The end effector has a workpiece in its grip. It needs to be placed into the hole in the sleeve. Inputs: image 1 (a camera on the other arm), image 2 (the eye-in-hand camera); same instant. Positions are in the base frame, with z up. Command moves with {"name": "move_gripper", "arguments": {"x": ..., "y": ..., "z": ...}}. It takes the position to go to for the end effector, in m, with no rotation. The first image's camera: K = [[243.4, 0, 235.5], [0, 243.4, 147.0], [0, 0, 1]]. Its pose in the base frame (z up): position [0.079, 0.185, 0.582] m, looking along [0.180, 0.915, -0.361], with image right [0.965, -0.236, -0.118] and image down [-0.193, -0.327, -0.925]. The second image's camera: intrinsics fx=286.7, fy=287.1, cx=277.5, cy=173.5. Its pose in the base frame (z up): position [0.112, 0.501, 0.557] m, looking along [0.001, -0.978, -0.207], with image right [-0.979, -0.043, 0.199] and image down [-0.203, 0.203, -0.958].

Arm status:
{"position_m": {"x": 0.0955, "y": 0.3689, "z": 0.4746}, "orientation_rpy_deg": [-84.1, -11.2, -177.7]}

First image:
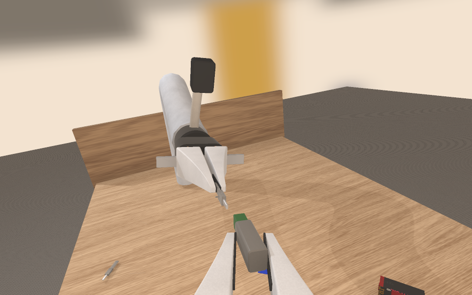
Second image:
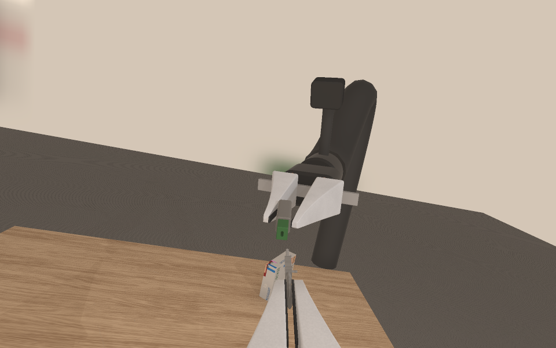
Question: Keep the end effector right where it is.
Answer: {"name": "move_gripper", "arguments": {"x": 0.0955, "y": 0.3689, "z": 0.4746}}
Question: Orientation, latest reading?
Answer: [-84.1, -11.2, -177.7]
